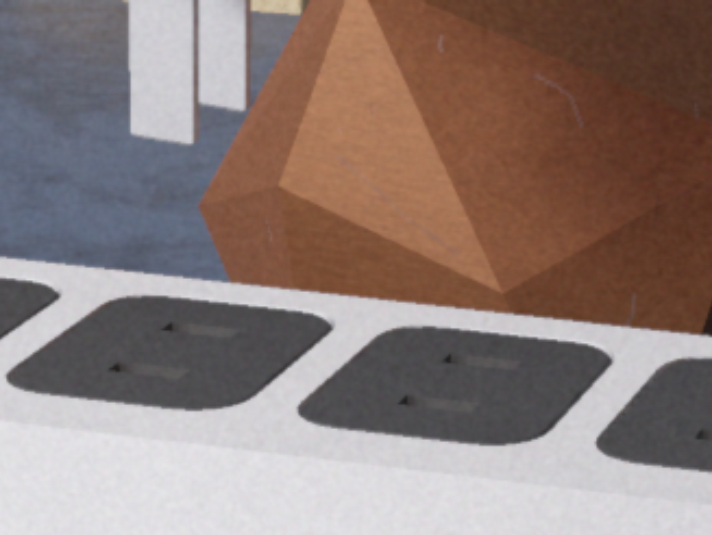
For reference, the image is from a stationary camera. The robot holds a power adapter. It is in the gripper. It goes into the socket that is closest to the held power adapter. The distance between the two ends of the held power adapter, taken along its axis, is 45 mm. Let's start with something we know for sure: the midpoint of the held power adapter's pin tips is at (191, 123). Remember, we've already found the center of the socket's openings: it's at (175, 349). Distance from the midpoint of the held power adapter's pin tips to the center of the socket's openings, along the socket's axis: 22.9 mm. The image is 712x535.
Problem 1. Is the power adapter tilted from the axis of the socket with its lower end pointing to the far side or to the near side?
Far side
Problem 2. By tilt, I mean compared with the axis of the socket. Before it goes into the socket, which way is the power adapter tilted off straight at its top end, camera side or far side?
Camera side
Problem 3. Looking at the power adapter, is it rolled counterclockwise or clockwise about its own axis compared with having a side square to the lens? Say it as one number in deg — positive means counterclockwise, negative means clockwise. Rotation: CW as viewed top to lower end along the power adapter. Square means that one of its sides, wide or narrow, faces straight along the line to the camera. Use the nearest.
-23
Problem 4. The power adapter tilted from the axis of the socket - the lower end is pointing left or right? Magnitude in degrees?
Left, 4 degrees
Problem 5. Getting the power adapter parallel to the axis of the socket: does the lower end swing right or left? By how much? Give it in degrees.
Right, 4 degrees
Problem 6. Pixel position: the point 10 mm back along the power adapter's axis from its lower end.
(191, 23)
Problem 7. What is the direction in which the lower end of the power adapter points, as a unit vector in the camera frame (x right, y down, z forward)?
[-0.12, 0.88, 0.46]
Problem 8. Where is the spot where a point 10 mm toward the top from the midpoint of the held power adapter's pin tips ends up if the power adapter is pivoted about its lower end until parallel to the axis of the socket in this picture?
(184, 22)
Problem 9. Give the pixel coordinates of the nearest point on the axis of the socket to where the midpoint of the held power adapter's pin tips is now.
(158, 127)
